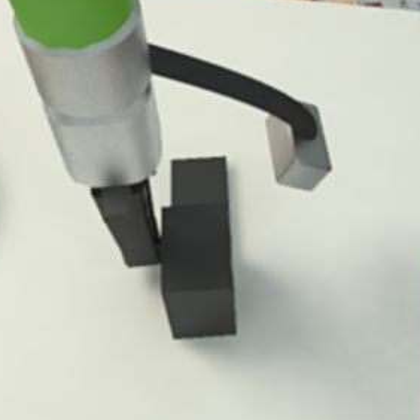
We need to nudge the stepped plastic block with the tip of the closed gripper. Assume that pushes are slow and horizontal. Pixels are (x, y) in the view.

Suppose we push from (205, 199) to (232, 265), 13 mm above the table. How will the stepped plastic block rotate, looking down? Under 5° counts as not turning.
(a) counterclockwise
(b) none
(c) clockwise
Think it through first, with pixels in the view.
In the view, it goes mostly down.
The center of mass is at (200, 260). Projected to the push's height, it's at (201, 271).
The push's line passes right of the center of mass.
Pushing down, right of the center of mass, turns it clockwise.
Answer: c
